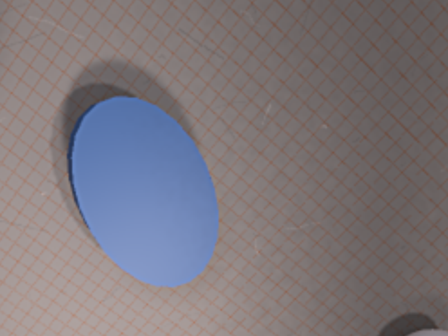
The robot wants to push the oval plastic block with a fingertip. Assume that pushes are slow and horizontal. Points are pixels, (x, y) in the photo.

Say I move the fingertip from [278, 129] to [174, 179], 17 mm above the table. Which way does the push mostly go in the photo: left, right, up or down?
left

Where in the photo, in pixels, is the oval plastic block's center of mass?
[141, 195]

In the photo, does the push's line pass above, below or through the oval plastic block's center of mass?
Through it

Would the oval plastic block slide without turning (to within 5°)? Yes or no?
Yes
